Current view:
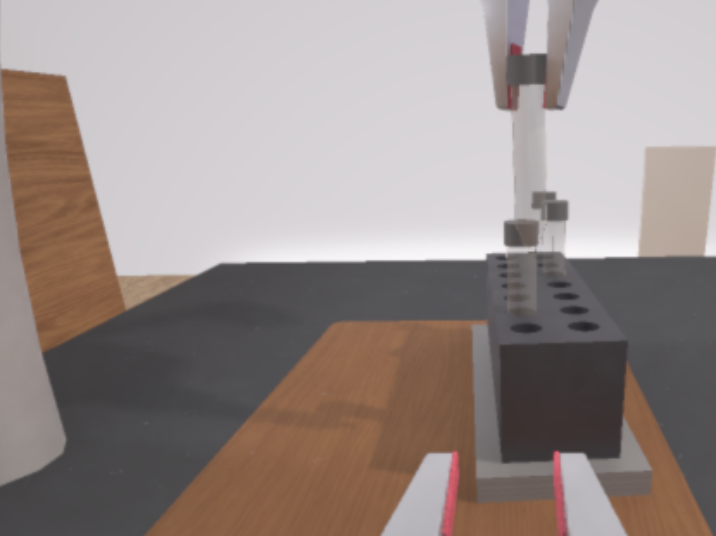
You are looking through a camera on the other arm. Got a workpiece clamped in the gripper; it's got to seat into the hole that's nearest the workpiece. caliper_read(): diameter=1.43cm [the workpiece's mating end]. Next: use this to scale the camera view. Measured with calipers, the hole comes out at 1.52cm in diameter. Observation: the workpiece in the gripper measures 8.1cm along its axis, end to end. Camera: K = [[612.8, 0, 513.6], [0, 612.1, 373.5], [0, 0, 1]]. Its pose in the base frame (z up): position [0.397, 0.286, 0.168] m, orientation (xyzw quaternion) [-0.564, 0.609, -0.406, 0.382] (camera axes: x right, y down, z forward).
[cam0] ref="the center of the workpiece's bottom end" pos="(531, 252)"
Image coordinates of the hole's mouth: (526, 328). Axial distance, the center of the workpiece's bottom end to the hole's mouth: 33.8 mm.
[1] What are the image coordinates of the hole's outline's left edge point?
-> (510, 328)
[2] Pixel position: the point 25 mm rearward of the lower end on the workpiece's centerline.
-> (530, 196)
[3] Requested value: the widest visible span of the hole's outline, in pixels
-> 32 px
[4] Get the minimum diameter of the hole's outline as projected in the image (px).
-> 10 px
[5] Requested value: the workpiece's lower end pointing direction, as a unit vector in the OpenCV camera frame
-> [0.03, 0.91, 0.42]
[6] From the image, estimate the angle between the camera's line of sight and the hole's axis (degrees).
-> 72°
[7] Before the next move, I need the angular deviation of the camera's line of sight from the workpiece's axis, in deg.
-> 77°
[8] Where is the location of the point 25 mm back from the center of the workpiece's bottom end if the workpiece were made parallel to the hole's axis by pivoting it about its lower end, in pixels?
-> (531, 196)
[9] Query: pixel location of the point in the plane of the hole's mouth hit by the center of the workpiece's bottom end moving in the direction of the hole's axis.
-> (531, 322)
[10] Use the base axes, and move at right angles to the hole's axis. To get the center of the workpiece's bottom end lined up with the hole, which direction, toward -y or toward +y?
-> +y
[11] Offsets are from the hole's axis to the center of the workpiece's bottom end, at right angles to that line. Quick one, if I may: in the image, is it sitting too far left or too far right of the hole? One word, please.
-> right
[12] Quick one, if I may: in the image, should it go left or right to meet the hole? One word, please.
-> left
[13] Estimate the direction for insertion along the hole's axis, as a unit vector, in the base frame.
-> [0.00, 0.00, -1.00]
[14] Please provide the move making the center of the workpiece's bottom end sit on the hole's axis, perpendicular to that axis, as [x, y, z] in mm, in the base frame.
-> [-8.8, 3.3, 0.0]
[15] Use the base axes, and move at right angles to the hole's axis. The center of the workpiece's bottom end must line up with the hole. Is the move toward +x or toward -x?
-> -x
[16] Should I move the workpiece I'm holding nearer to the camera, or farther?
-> I should move it nearer.
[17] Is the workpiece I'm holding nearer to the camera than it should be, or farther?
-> It's farther than it should be.
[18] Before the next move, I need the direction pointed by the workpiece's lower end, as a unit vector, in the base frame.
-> [0.04, -0.03, -1.00]
